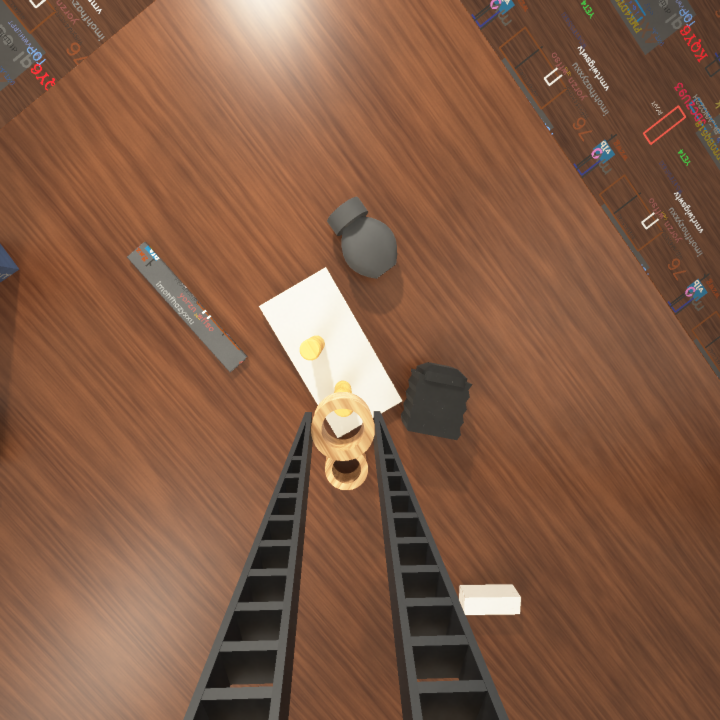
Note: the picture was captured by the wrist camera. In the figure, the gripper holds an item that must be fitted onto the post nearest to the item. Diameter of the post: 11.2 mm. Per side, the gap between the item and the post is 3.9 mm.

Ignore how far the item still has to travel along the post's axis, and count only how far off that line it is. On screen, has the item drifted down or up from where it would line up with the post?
Down

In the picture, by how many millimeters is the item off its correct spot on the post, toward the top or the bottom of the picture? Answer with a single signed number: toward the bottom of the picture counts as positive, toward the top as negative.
+3.1 mm
